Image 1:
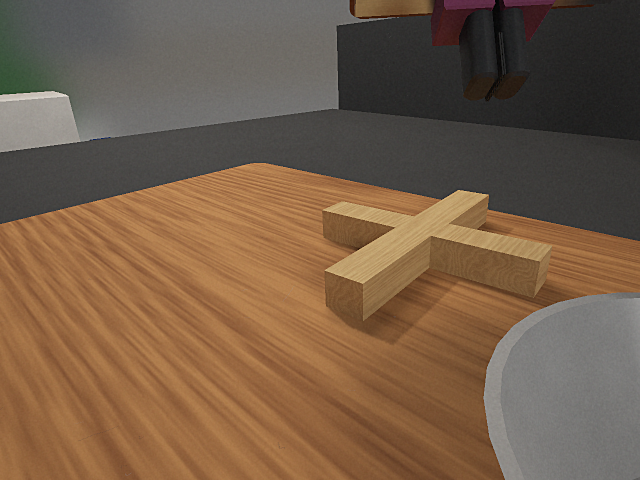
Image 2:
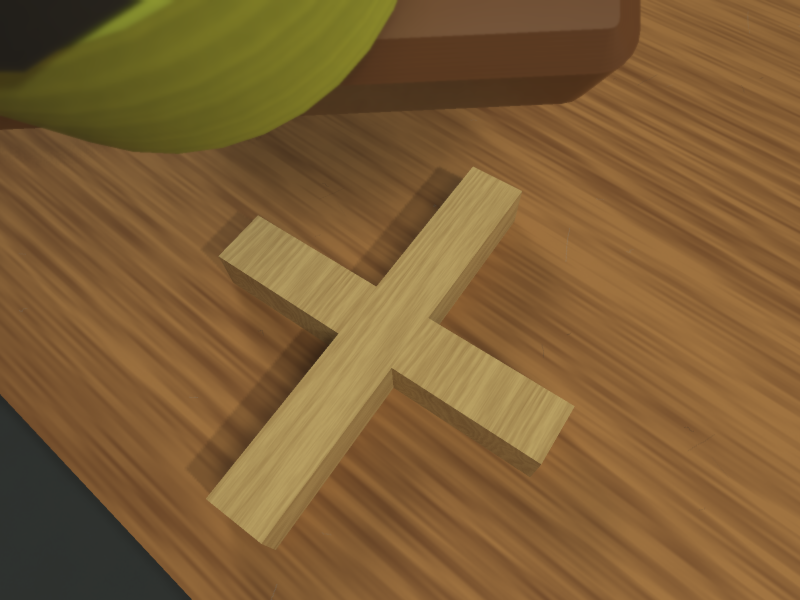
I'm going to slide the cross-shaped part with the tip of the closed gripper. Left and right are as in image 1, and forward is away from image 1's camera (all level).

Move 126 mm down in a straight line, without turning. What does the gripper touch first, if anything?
The cross-shaped part
